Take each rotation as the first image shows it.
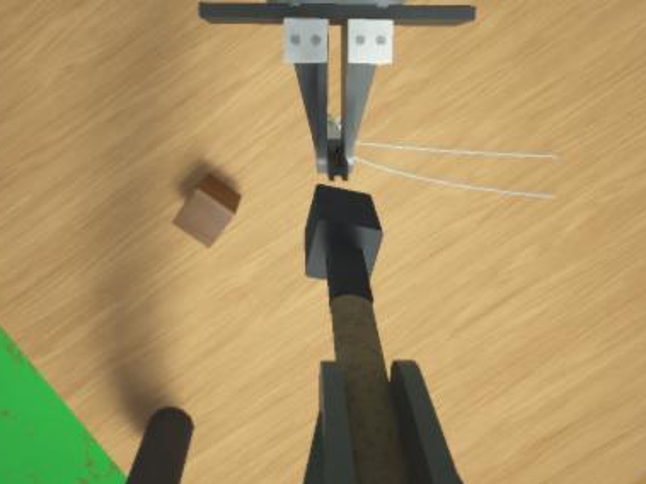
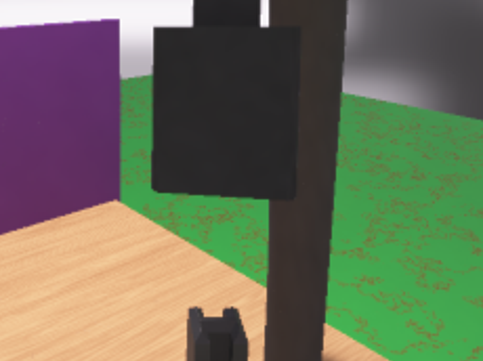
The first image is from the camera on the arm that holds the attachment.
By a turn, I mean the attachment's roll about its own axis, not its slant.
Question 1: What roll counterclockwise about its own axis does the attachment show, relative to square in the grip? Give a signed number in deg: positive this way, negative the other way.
-12

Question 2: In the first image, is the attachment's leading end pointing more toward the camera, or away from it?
away
